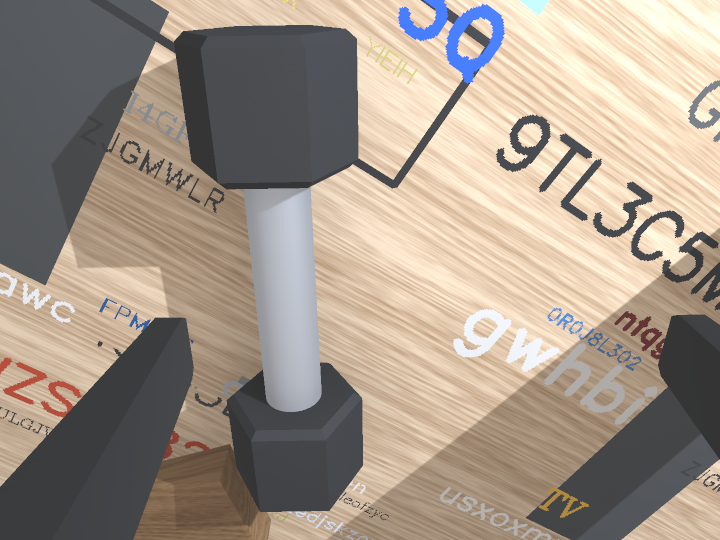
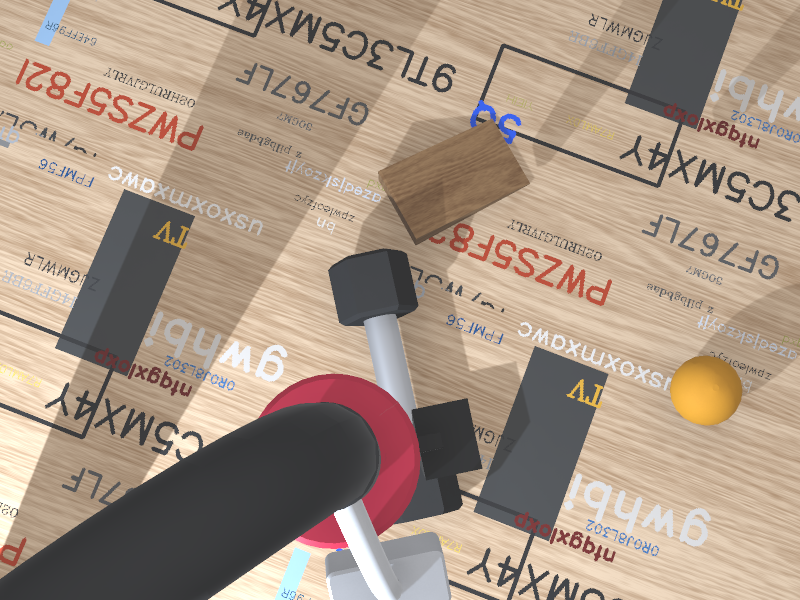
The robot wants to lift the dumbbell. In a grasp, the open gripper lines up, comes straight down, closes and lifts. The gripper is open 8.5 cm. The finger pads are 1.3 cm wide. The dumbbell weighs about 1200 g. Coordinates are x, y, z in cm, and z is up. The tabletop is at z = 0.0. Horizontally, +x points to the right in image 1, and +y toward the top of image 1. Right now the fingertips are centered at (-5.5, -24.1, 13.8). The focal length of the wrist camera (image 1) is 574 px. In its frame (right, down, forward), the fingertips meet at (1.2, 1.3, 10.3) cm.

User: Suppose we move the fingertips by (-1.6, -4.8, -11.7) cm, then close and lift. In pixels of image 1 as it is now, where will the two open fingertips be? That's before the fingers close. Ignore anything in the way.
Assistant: (240, 279) and (454, 278)

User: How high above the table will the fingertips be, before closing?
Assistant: 2.1 cm

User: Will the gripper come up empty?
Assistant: No.

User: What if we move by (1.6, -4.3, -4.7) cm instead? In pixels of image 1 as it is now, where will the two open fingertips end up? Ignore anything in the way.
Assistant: (308, 376) and (606, 374)

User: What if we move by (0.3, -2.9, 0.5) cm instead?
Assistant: (220, 482) and (657, 479)

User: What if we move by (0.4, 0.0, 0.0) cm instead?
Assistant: (214, 343) and (688, 340)

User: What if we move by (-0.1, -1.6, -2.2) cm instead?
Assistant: (221, 350) and (598, 348)
